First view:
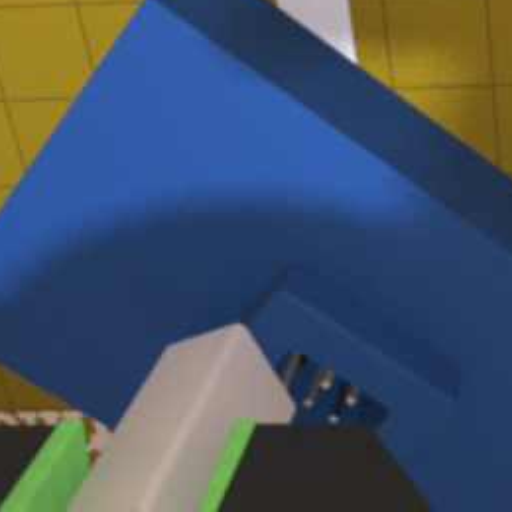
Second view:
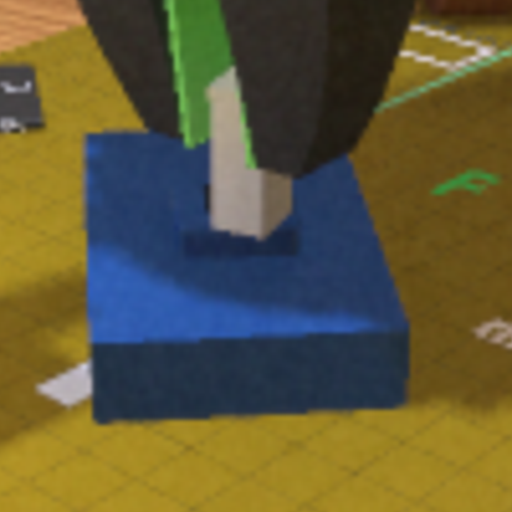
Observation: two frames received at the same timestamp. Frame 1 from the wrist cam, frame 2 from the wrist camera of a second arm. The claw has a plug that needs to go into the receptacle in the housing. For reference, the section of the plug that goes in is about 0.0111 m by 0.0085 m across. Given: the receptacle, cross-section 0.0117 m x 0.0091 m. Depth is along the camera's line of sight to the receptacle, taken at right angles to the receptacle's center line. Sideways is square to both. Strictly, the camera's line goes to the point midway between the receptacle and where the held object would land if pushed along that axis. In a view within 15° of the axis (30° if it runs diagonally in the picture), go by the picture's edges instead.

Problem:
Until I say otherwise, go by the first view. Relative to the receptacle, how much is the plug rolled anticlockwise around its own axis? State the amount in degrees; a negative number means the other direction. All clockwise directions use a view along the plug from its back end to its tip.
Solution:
-29

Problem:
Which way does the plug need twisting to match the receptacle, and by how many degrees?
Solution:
Counterclockwise, 29°

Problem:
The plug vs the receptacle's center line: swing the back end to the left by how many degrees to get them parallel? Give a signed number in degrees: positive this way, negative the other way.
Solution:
0

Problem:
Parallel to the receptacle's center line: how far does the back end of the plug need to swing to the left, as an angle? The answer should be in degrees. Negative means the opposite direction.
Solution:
0

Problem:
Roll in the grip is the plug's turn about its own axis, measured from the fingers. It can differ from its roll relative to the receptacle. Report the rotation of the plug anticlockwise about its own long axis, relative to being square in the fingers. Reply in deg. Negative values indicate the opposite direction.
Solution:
23
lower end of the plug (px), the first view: (232, 377)
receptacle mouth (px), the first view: (316, 408)
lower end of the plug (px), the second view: (252, 220)
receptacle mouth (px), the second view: (234, 198)
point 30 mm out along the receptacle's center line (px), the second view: (234, 12)
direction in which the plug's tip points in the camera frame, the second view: [-0.05, 0.89, 0.45]
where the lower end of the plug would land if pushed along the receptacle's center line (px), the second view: (252, 221)
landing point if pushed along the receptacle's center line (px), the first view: (233, 376)

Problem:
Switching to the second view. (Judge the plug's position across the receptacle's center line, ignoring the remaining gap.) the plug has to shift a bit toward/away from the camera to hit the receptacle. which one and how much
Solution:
away, 7.9 mm

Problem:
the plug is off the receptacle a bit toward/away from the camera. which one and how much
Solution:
toward, 7.9 mm
